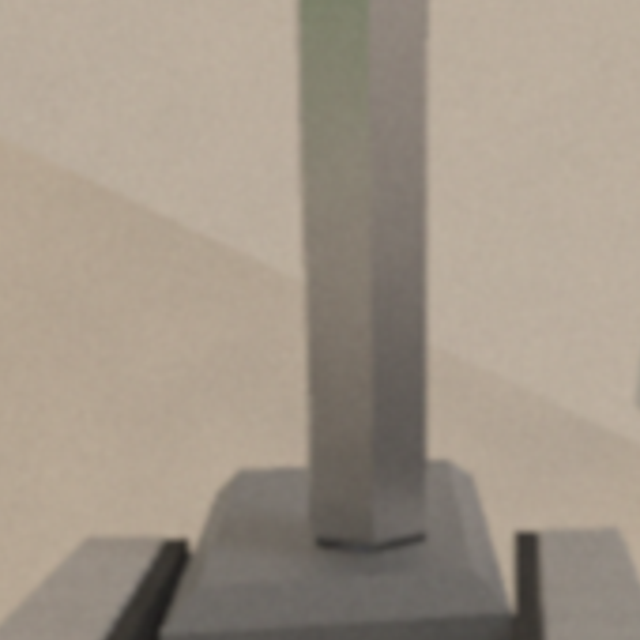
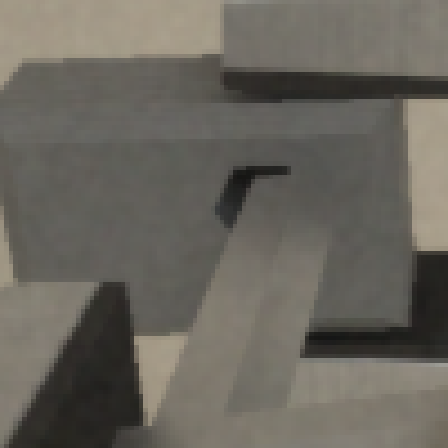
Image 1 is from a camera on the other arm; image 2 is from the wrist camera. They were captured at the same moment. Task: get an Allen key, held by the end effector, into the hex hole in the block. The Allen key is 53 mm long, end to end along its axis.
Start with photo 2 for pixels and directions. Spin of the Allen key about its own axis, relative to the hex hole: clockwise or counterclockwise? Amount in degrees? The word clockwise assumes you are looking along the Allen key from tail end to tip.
6 deg counterclockwise

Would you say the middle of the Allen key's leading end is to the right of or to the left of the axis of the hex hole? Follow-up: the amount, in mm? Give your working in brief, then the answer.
Tip at (288, 214), hex hole at (265, 208)
Gap along the axis ≈ 0.9 mm
Pushed straight in, it lands at (289, 210)
Its miss has a component of 23.6 px right
Scale that way ≈ 11.67 px/mm
Offset = 23.6 / 11.67 = 2.0 mm
Final answer: 2.0 mm right

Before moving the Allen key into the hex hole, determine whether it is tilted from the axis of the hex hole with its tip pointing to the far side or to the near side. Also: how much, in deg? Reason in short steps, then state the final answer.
If it were straight, the Allen key would be seen about 25° from end-on
It's seen about 21° from end-on
Its tail end leans 25 - 21 = 4° to the near side, so its tip points to the far side
Final answer: 4 deg to the far side

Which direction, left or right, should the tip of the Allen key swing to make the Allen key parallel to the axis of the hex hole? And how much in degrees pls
1 deg left
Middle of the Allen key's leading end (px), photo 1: (366, 531)
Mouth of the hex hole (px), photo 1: (370, 534)
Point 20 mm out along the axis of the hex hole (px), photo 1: (349, 241)
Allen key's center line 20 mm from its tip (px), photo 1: (363, 230)
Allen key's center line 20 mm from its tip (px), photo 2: (257, 305)
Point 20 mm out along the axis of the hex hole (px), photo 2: (233, 313)
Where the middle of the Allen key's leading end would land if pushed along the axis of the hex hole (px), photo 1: (367, 543)
